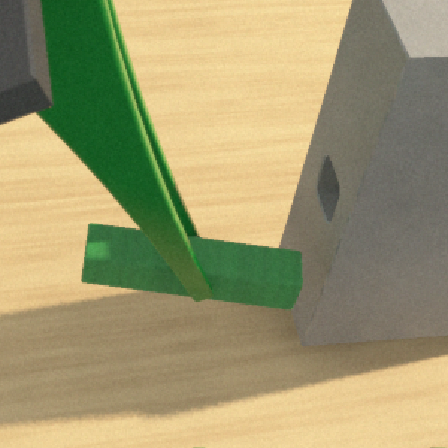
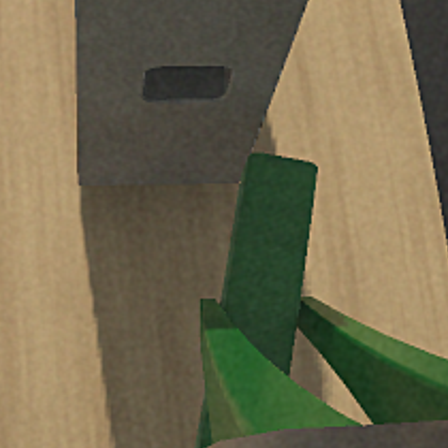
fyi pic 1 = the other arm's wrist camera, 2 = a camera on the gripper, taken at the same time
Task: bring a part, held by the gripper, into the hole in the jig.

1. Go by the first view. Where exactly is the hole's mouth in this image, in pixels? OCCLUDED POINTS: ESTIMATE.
(327,189)
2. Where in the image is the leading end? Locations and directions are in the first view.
(296,280)
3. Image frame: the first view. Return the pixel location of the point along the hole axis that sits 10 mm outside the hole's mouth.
(290,190)
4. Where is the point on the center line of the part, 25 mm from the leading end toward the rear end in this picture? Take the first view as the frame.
(203,268)
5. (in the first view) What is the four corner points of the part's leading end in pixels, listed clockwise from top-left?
(301,250), (303,285), (292,310), (290,276)
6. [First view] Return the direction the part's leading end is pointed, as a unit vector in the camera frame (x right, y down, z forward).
[0.99, 0.13, 0.06]
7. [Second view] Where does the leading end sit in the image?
(279,169)
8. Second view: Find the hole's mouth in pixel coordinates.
(186,85)
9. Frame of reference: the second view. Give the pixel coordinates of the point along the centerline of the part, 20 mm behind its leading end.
(263,276)
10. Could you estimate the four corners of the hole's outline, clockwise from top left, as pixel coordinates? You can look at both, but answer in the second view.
(146,67), (234,66), (224,101), (141,102)
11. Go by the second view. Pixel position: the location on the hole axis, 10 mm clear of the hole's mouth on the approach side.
(189,141)
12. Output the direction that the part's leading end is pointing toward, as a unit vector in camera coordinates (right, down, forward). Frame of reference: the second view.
[0.21, -0.87, 0.45]
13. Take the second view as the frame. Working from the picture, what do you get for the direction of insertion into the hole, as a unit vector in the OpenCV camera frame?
[0.00, -0.91, 0.42]
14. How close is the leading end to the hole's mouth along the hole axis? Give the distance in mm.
9 mm
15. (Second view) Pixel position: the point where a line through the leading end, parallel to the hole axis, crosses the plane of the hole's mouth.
(275,120)
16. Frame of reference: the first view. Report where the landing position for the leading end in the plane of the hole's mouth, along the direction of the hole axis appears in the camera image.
(330,278)
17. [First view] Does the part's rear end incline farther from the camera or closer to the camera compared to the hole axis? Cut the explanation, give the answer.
farther
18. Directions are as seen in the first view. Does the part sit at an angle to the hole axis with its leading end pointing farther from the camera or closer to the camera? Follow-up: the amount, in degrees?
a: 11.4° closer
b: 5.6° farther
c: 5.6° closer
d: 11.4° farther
c
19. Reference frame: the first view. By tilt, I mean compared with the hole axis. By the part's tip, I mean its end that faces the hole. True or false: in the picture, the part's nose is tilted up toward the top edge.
False
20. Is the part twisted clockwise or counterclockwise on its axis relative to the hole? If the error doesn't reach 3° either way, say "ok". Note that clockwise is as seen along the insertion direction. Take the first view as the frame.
ok
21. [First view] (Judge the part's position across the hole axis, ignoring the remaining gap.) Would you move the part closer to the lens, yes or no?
Yes
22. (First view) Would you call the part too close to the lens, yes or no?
No
